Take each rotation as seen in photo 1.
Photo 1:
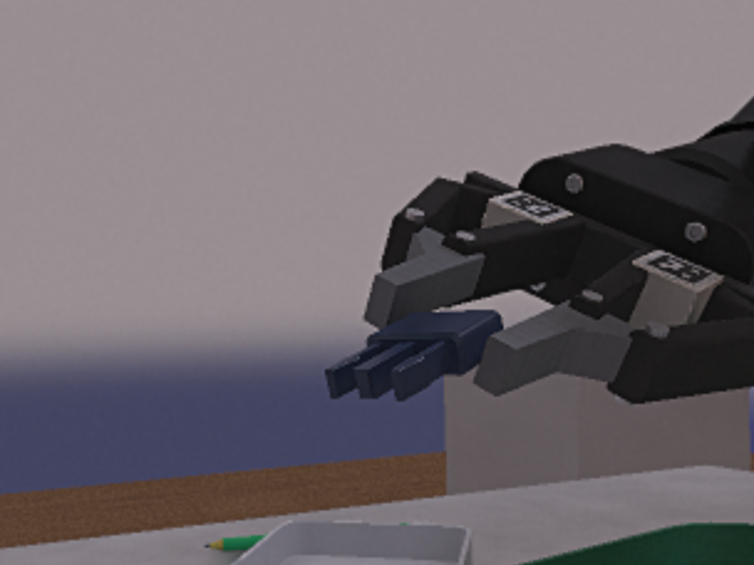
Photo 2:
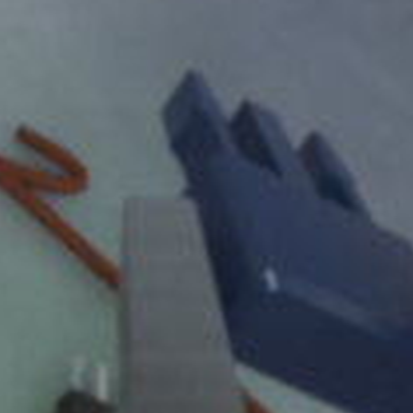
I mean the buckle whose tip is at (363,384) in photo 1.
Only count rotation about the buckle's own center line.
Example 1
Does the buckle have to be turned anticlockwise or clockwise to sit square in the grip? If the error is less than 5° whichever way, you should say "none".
Clockwise
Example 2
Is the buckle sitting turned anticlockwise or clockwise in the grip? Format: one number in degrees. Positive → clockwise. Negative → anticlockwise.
-28
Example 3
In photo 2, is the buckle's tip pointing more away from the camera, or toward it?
Away
